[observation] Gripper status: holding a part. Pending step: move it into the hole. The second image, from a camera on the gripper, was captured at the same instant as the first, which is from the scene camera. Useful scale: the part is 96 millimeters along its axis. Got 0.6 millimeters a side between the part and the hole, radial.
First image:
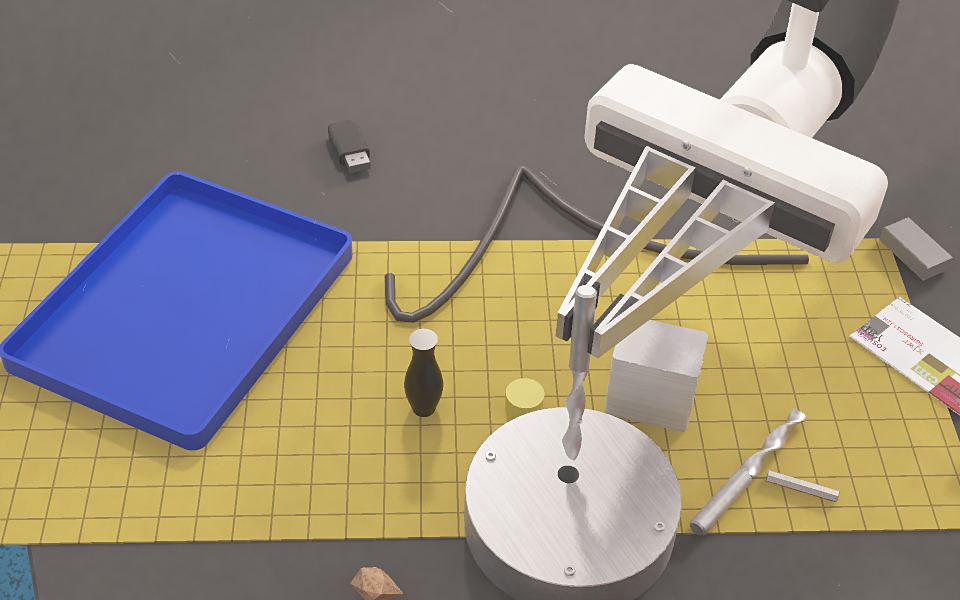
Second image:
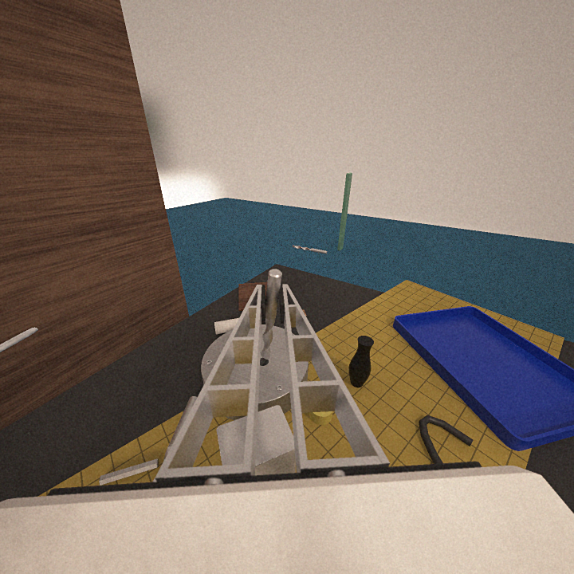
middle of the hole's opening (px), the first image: [568, 474]
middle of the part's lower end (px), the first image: [570, 454]
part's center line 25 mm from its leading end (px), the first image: [574, 414]
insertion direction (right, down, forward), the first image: [-0.03, 0.69, 0.73]
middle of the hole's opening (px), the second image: [263, 361]
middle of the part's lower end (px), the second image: [264, 356]
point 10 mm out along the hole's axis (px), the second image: [262, 353]
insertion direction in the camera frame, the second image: [-0.01, 0.88, 0.48]
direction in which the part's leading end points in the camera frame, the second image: [-0.13, 0.78, 0.61]
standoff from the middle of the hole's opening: 1.05 cm
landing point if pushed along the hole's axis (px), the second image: [265, 364]
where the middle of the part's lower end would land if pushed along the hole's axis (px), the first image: [568, 467]
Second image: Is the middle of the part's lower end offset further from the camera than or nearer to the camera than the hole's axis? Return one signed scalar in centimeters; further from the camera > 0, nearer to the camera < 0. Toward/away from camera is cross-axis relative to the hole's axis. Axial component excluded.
-0.39
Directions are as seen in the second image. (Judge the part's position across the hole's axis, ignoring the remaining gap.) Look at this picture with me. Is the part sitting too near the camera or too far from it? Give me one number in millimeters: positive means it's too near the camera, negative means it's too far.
+3.9 mm
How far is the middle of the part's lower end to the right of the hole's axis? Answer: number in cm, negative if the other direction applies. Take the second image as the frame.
0.18
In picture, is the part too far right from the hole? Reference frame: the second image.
Yes
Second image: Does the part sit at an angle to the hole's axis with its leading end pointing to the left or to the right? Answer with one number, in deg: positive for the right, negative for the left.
-6
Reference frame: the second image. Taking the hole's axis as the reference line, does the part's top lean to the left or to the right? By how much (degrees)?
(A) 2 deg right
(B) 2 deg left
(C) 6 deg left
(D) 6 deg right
D
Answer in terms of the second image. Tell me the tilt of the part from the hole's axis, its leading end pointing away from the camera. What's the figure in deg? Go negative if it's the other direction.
10
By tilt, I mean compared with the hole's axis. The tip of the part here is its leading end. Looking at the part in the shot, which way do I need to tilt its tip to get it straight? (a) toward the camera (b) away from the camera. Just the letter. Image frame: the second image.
a
